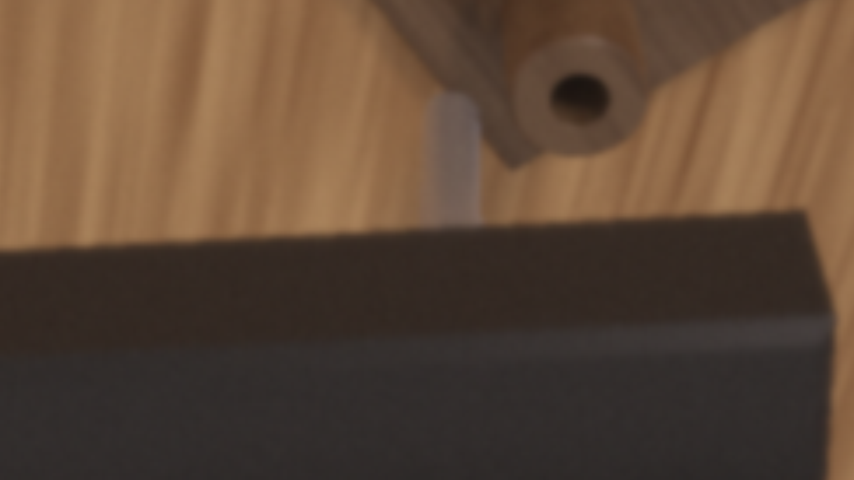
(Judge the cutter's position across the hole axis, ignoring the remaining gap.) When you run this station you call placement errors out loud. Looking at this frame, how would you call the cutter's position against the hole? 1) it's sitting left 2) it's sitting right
1
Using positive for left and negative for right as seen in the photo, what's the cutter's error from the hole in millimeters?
+11 mm
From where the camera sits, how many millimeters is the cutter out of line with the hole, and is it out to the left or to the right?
11 mm, to the left
